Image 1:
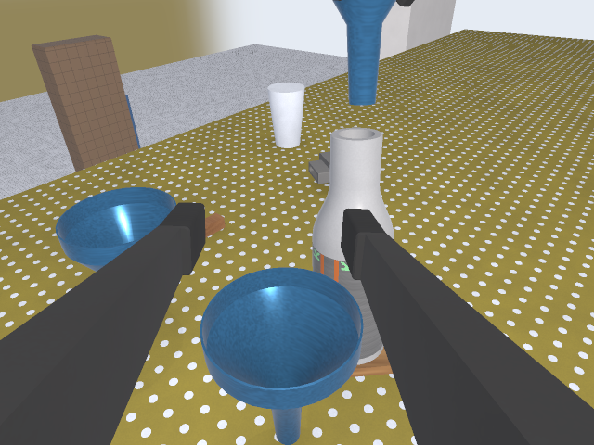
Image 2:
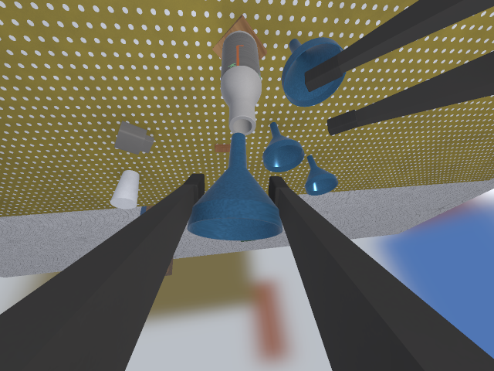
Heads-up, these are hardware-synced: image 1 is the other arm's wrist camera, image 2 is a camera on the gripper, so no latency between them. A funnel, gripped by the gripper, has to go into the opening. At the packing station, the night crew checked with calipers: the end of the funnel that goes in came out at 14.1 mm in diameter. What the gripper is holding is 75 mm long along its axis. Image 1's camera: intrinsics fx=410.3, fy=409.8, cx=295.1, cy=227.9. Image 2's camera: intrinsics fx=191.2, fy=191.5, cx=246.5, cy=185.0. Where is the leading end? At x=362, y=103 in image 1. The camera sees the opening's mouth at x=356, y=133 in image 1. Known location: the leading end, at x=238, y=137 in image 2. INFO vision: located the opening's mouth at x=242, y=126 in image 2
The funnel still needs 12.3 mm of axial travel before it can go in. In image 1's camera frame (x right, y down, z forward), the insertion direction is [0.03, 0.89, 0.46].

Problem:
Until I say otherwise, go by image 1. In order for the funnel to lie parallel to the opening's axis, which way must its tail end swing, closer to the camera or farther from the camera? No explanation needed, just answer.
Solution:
closer

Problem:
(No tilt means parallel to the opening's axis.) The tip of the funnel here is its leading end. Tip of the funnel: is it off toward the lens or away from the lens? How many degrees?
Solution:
Toward the lens, 3°

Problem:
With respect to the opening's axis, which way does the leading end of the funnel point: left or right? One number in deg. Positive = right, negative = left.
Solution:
1

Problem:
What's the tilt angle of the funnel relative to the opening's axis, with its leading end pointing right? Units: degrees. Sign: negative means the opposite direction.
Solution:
1

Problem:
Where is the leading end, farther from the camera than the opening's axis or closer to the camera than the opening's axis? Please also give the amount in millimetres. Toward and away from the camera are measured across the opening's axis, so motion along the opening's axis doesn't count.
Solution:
2.9 mm farther

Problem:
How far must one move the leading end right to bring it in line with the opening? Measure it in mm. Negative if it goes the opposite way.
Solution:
-1.9

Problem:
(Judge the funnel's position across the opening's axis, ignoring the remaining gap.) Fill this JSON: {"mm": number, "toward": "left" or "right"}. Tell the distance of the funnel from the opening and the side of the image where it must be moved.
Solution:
{"mm": 1.9, "toward": "left"}
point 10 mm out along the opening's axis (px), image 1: x=357, y=110
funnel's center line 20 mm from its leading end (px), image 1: x=363, y=52
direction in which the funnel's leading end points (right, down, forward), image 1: [0.04, 0.91, 0.41]
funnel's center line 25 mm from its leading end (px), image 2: x=237, y=163
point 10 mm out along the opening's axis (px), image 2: x=242, y=135
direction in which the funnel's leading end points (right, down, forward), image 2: [0.01, -0.89, 0.45]
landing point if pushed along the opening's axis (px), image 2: x=238, y=126
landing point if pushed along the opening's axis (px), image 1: x=360, y=132

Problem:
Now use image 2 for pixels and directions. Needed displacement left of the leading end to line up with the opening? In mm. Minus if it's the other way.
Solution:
-3.4

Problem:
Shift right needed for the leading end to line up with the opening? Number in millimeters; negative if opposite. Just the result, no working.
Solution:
3.4
